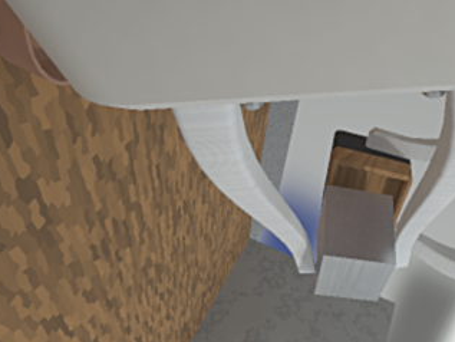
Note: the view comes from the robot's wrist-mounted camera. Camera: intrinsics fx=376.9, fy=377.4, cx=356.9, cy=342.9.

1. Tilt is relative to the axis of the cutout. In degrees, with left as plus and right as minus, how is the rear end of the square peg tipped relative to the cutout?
-2°

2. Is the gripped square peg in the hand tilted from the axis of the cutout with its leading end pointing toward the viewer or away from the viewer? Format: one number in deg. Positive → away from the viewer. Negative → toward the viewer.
-9

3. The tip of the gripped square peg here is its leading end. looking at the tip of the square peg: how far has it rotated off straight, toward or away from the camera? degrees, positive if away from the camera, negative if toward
-9°

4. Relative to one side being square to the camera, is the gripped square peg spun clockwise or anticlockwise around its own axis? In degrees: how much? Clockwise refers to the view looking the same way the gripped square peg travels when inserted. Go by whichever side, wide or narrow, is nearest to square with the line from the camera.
12° clockwise

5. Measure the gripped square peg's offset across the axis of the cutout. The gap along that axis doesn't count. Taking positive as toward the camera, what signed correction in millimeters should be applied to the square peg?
+3.8 mm

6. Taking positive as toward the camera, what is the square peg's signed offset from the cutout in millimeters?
-3.8 mm

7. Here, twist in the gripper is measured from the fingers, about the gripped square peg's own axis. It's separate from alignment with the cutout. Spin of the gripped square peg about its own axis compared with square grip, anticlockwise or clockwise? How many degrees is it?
14° clockwise
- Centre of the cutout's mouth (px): [363, 203]
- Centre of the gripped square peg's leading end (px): [352, 214]
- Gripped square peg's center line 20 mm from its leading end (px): [352, 249]
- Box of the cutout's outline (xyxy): [325, 166, 405, 234]
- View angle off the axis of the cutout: 37°
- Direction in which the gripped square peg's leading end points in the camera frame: [-0.01, -0.92, 0.40]
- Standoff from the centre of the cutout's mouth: 3.2 mm
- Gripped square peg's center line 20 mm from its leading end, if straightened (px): [351, 244]
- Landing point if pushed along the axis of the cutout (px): [353, 209]
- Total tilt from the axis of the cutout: 9°
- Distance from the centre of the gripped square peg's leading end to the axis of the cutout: 6.1 mm
